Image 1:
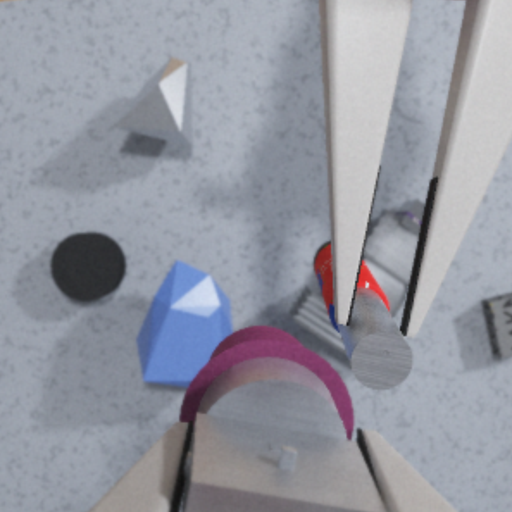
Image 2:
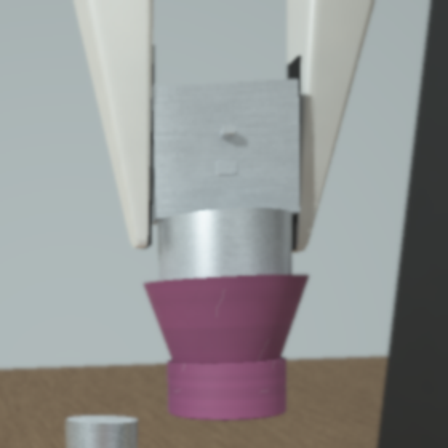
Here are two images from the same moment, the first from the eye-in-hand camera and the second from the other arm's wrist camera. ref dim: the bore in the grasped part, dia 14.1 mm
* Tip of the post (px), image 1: (382, 361)
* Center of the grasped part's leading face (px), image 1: (259, 377)
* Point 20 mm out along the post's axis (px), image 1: (399, 398)
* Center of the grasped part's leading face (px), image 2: (226, 411)
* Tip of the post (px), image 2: (102, 419)
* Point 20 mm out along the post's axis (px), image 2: (103, 310)
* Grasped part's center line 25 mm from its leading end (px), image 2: (224, 282)
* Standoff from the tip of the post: 0.9 mm
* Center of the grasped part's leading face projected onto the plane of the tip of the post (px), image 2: (226, 416)
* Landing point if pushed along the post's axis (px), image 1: (259, 375)

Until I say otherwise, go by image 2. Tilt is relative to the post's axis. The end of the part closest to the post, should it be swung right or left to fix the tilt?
It should be swung left.

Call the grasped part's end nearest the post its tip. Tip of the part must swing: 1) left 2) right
1

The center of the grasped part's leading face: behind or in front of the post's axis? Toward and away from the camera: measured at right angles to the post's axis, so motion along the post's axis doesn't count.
Behind

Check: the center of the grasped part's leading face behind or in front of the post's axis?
Behind

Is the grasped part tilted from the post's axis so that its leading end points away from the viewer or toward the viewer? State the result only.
Away

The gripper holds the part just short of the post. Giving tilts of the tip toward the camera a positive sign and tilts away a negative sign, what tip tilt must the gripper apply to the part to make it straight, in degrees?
+3°

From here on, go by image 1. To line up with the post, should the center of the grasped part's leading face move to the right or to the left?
Right
